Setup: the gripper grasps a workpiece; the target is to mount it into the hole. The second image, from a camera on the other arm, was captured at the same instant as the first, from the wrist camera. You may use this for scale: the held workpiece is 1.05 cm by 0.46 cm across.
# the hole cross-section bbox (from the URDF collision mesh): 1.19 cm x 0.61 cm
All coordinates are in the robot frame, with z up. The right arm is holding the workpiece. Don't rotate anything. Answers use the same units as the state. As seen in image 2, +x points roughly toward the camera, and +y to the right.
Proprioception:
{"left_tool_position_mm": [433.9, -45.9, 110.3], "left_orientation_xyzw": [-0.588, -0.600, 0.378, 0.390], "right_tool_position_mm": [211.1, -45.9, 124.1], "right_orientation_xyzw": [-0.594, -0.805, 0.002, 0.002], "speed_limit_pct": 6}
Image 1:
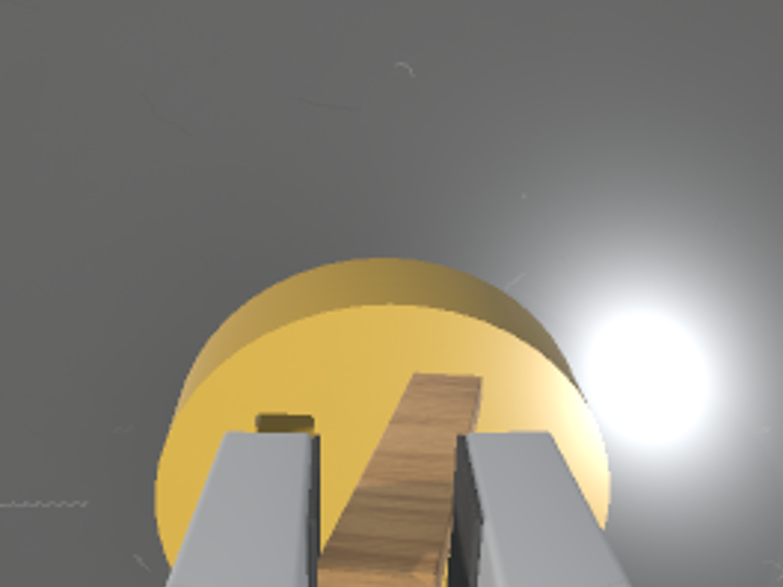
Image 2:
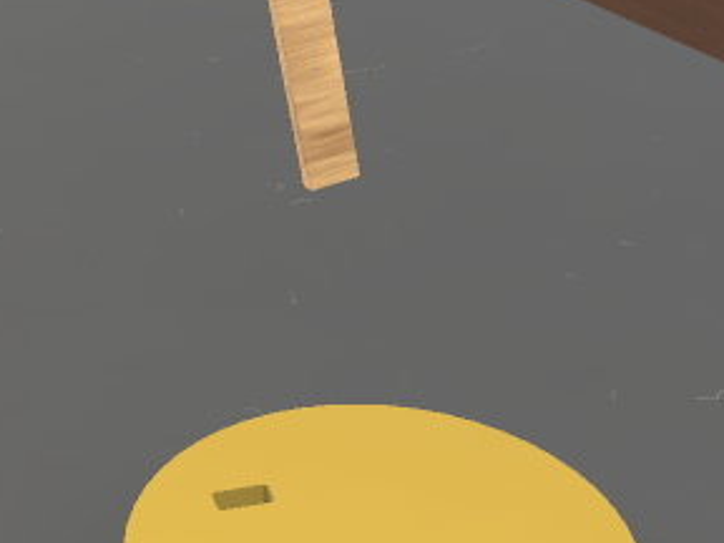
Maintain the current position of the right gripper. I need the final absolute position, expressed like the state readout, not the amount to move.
[211.1, -45.9, 124.1]

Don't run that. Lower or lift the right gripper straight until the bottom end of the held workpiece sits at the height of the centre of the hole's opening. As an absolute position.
[211.1, -45.9, 74.7]
